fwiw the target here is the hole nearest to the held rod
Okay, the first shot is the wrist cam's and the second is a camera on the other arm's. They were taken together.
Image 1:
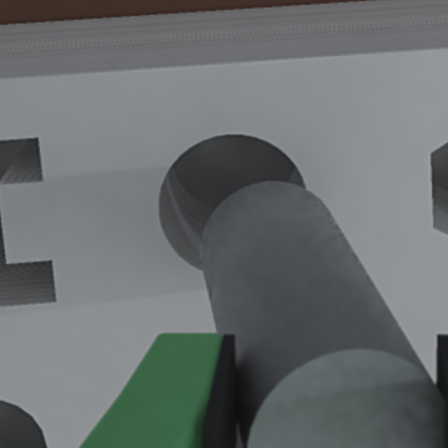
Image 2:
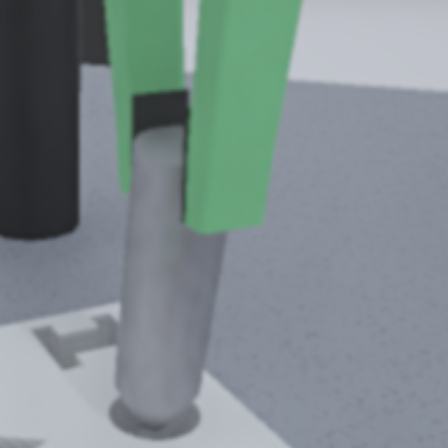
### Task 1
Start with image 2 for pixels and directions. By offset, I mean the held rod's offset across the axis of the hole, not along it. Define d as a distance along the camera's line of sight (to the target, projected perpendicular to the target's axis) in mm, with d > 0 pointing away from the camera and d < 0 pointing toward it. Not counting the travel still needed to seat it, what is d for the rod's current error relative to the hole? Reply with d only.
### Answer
-5.5
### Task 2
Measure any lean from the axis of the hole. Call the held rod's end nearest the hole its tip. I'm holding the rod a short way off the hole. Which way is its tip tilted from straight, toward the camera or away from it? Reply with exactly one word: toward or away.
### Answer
away
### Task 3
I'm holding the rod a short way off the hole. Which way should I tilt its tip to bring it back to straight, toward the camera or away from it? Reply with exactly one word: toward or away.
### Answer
toward
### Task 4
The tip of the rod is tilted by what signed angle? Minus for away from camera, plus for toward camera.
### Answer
-5.6°
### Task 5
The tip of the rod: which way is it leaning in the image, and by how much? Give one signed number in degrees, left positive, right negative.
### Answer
2.9°
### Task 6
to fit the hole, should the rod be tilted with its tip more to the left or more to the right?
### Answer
right
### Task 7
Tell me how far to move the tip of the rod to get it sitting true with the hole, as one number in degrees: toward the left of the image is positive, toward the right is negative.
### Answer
-2.9°
